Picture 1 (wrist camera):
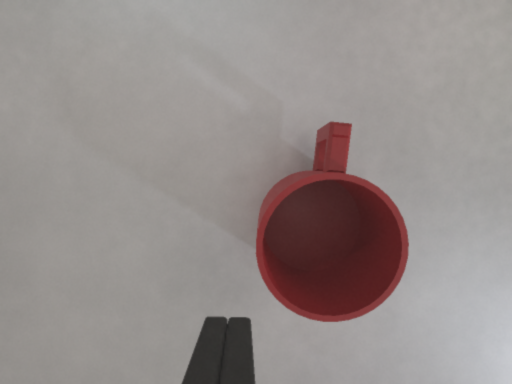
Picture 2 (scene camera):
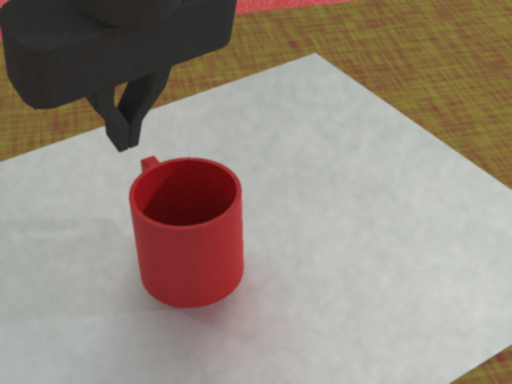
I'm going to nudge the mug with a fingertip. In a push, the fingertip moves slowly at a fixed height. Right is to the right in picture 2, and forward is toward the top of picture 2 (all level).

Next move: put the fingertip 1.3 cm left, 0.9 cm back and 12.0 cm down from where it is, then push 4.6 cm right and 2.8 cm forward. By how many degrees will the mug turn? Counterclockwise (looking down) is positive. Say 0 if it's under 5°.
42
